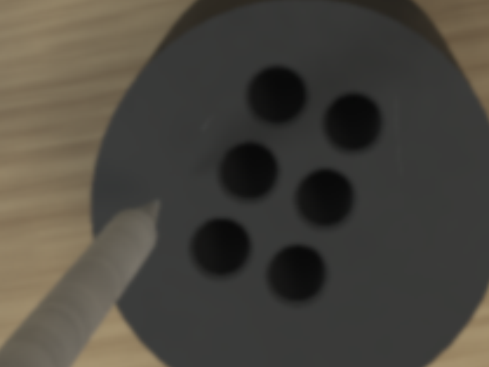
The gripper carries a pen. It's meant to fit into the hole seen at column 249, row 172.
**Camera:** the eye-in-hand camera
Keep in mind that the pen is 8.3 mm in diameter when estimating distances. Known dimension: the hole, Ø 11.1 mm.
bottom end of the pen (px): (157, 202)
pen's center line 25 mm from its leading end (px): (112, 260)
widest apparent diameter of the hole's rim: 58 px
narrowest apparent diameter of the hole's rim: 56 px
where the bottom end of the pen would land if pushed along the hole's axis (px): (163, 187)
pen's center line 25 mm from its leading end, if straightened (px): (126, 274)
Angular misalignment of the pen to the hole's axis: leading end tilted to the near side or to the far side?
far side
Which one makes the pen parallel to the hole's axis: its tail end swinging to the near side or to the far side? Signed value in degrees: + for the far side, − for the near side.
+3
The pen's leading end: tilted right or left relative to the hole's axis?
right
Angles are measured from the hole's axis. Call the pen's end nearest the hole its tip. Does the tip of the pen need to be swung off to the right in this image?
No.
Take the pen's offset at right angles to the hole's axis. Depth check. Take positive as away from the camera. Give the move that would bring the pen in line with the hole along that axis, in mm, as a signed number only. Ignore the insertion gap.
-7.4
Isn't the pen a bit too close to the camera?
No
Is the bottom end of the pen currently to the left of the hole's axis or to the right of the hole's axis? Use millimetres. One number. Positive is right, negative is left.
-14.9
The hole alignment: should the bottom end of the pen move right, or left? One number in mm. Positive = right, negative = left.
+14.9
